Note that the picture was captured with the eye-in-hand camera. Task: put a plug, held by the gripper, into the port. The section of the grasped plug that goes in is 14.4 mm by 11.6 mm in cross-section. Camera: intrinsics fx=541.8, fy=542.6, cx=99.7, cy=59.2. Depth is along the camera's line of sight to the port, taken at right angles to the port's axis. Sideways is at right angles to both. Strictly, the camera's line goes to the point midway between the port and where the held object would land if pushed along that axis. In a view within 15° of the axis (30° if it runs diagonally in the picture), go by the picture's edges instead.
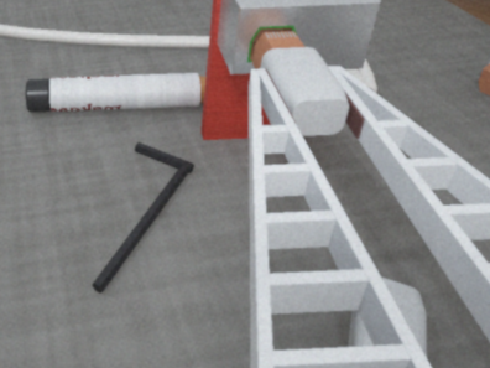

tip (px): (275, 47)
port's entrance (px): (273, 44)
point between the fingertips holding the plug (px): (293, 76)
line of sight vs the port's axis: 35°
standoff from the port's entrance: 2.0 mm
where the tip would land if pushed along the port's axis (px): (273, 43)
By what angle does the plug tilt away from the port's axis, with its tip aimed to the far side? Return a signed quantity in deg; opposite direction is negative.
0
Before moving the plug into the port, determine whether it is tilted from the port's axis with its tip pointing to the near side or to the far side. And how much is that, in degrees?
0°
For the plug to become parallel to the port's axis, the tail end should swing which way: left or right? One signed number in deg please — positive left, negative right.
0
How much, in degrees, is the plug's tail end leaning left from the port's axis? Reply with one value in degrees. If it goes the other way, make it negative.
0
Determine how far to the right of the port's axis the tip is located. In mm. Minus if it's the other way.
+0.1
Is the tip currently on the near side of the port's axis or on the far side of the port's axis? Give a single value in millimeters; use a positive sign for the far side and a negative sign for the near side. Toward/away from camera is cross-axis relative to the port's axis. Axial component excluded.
0.0
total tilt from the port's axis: 1°
